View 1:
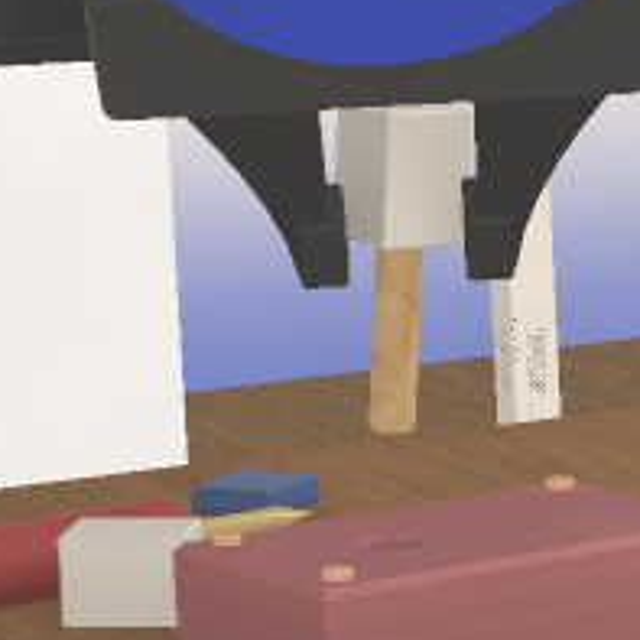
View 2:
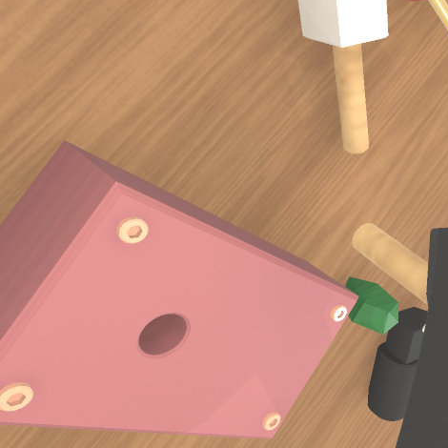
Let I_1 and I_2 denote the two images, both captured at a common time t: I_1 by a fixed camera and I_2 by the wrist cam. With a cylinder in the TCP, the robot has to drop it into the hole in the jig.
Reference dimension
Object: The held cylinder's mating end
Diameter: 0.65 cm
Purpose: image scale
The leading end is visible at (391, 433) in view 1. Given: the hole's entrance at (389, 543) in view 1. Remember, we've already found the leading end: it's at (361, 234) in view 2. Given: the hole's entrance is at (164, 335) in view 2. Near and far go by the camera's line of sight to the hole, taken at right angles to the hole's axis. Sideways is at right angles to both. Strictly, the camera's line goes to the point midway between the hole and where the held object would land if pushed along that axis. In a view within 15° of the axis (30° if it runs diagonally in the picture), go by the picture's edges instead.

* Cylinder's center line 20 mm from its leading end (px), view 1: (397, 295)
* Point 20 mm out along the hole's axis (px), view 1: (381, 395)
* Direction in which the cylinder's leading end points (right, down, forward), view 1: [-0.02, 0.98, 0.17]
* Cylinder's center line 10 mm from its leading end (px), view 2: (392, 257)
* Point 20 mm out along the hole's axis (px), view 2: (222, 397)
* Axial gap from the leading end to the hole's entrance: 7.4 mm
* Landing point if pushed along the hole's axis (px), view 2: (339, 222)
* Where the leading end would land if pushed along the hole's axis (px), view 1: (394, 484)
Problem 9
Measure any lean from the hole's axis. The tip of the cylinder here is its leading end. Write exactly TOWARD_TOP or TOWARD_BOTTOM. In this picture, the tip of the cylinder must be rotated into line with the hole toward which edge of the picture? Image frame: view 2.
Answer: TOWARD_BOTTOM
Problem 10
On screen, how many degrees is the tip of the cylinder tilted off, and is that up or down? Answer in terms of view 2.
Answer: 5°, up
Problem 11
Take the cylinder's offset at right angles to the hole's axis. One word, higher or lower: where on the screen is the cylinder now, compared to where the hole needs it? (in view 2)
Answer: higher
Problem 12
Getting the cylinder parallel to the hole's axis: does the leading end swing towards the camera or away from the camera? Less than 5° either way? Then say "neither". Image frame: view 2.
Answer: neither
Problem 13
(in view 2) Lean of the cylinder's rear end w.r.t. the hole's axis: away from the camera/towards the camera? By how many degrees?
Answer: 4° away
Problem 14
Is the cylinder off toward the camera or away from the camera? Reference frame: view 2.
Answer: away from the camera
